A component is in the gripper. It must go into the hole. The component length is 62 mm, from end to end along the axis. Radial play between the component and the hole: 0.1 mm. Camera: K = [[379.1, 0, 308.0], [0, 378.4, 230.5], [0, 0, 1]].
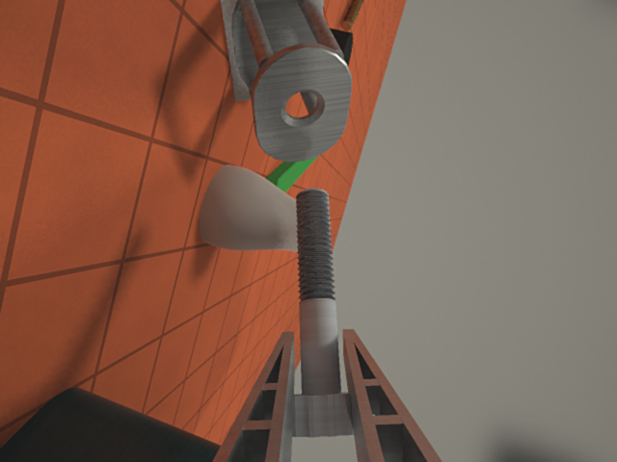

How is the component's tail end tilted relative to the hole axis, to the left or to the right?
Left
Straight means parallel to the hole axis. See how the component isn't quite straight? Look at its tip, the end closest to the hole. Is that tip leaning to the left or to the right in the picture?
Right
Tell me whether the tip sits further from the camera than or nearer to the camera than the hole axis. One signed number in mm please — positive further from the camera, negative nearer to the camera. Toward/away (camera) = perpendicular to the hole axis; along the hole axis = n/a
12.1
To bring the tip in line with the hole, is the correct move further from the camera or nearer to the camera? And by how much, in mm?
12.1 mm nearer
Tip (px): x=312, y=195
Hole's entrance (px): x=303, y=109
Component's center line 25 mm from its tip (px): x=316, y=277
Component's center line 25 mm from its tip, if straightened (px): x=336, y=267
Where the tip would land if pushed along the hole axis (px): x=294, y=143
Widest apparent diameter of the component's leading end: 32 px
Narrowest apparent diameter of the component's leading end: 15 px
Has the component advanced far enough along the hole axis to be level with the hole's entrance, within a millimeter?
No
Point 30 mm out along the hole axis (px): x=331, y=182
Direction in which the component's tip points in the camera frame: [-0.04, -0.92, 0.38]
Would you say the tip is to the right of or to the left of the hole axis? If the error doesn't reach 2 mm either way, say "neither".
Left
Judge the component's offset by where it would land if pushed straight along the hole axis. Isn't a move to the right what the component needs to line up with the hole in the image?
Yes
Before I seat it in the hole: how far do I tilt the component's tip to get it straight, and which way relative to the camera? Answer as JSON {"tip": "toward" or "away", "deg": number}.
{"tip": "away", "deg": 8}
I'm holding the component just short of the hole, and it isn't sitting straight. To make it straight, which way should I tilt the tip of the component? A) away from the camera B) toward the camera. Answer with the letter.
A
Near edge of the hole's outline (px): x=298, y=95
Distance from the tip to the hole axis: 13.7 mm
